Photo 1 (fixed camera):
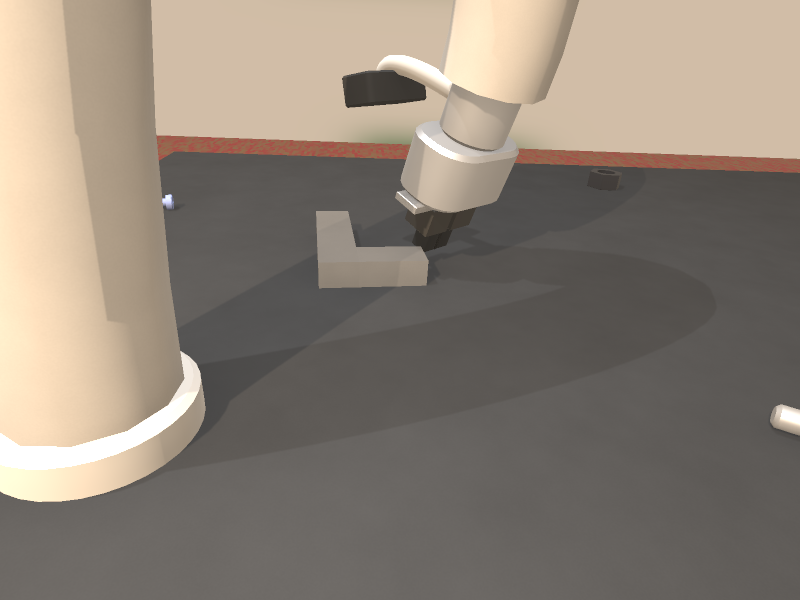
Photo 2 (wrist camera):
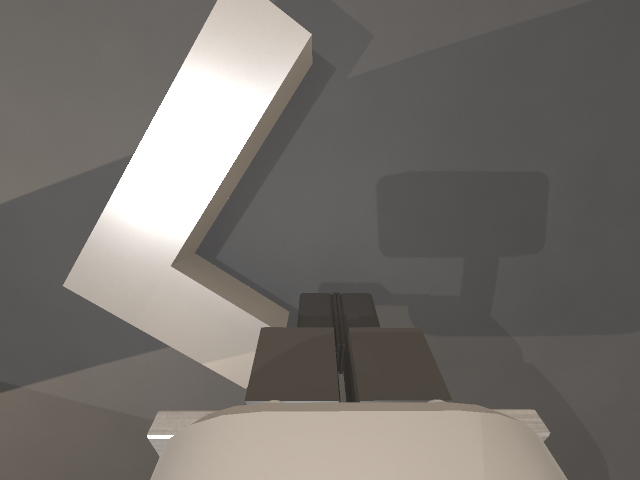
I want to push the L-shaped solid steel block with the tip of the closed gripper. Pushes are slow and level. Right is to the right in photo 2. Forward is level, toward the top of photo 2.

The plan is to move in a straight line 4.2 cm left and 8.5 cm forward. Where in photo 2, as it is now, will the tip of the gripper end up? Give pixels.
(221, 85)

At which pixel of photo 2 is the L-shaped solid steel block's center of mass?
(199, 217)

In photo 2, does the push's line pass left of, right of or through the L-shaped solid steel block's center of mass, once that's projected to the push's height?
Right of it

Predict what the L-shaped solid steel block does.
It slides, and turns counterclockwise by about 25° (seen from above).

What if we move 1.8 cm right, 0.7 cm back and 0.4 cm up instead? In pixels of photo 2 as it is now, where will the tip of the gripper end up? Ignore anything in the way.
(378, 325)

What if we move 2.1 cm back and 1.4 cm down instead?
(332, 334)
